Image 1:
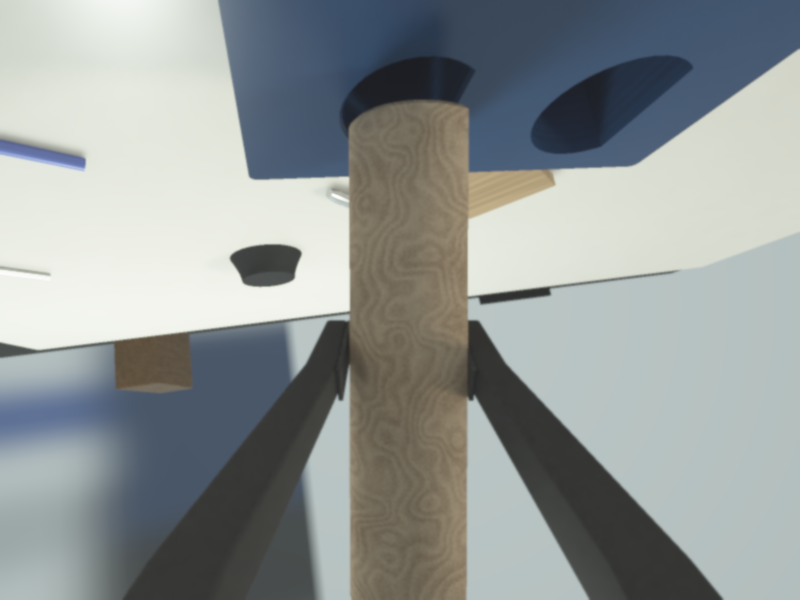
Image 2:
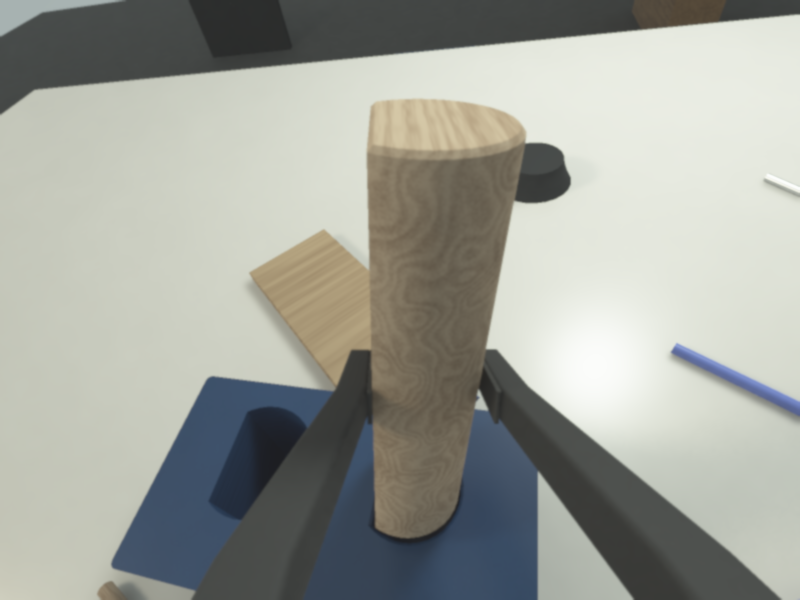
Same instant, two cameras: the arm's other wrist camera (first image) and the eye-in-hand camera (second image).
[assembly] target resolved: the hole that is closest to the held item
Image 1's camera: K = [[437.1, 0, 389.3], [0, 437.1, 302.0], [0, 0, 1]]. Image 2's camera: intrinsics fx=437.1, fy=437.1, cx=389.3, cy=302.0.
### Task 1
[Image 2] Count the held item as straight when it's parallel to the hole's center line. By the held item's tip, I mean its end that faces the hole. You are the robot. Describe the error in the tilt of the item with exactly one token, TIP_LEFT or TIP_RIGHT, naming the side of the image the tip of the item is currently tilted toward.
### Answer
TIP_LEFT

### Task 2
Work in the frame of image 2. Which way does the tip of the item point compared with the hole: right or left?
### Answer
Left

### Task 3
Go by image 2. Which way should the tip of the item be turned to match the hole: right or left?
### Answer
Right

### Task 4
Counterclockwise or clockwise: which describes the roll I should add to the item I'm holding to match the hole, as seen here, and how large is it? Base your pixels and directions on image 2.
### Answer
Clockwise, 14°.

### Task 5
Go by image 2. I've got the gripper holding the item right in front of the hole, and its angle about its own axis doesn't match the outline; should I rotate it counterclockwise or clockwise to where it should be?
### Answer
Rotate it 14° clockwise.

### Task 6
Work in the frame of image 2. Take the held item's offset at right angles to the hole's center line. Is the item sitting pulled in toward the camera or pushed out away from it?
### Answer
Pulled in toward the camera, 2 mm.

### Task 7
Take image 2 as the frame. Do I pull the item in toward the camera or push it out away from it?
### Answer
Push it out away from the camera, 2 mm.

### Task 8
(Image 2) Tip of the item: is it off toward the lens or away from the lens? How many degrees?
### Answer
Toward the lens, 10°

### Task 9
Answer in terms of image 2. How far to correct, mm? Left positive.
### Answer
-1 mm

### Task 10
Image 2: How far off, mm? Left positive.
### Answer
1 mm
